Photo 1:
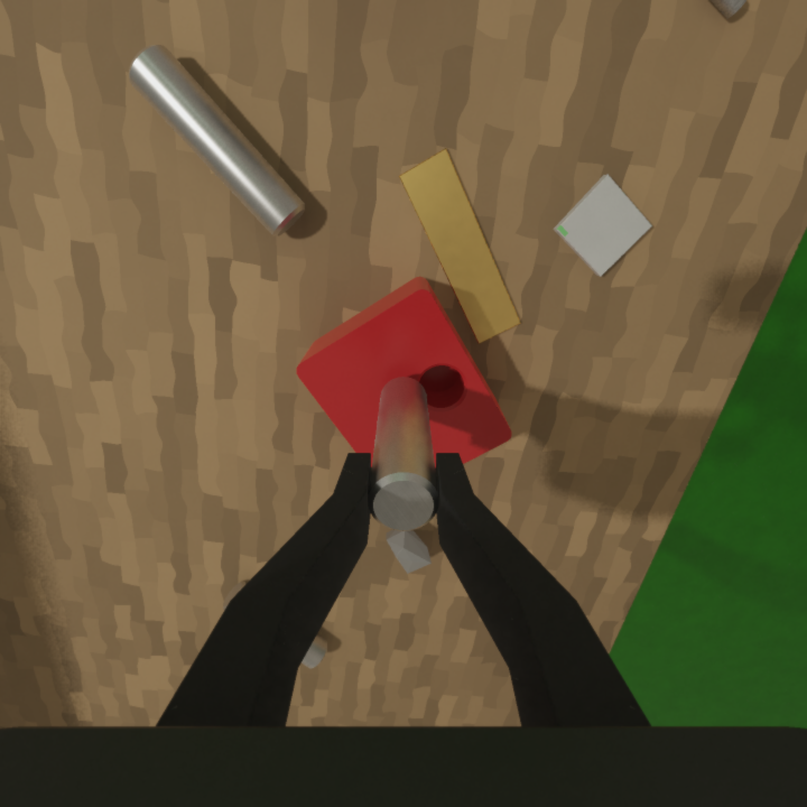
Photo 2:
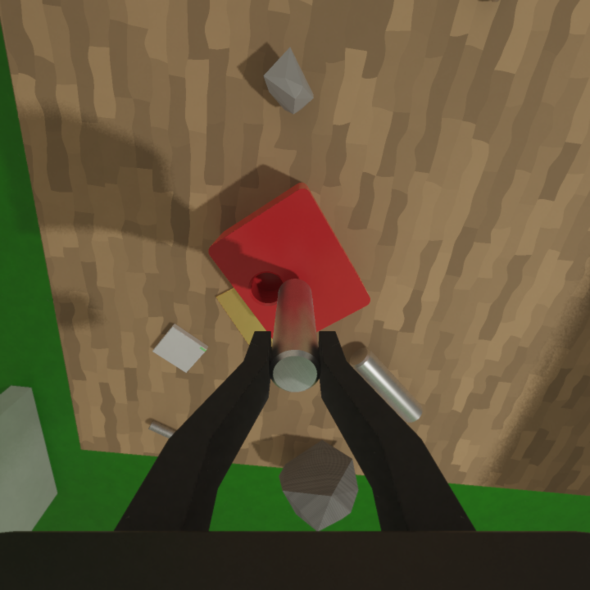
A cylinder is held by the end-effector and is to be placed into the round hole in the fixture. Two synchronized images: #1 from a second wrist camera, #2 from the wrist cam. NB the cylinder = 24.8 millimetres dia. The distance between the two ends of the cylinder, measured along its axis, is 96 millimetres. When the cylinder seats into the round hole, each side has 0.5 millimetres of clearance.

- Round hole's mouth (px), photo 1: (441, 388)
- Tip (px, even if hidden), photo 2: (295, 293)
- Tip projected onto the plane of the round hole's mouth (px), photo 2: (295, 288)
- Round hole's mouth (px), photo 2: (267, 289)
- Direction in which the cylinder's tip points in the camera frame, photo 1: [0.00, -0.40, 0.91]
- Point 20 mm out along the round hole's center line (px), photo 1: (444, 402)
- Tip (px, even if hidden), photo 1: (403, 397)
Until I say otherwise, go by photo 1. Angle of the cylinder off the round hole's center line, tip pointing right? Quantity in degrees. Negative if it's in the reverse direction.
0
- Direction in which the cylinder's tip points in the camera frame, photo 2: [0.00, -0.40, 0.91]
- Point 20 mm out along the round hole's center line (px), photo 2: (265, 300)
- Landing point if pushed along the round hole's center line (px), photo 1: (403, 389)
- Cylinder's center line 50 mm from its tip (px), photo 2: (295, 326)
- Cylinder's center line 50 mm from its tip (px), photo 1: (403, 441)
